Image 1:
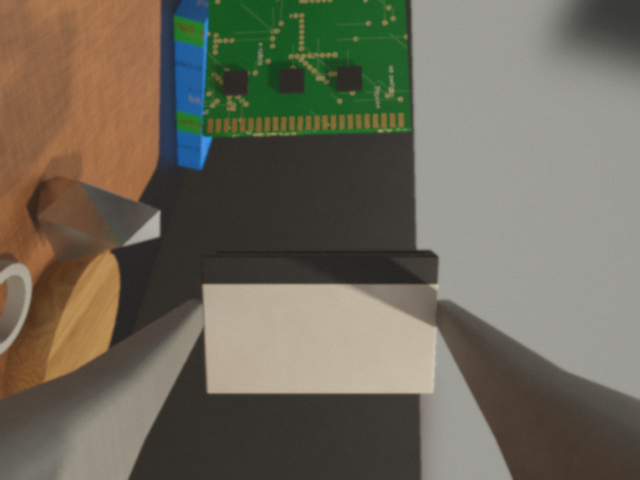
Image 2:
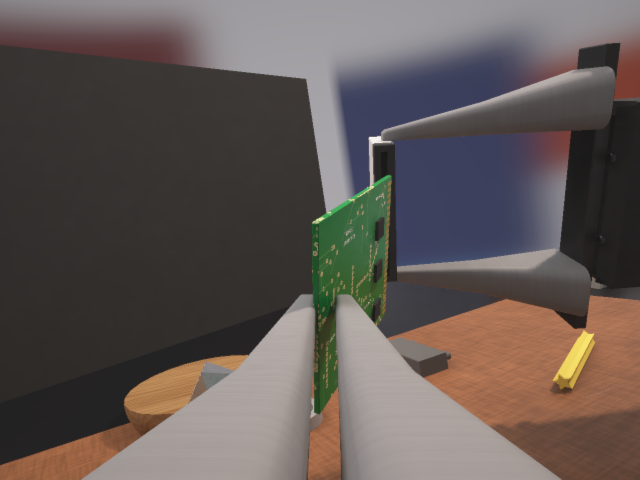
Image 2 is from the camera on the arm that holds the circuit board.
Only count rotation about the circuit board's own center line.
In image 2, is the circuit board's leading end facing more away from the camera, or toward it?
away
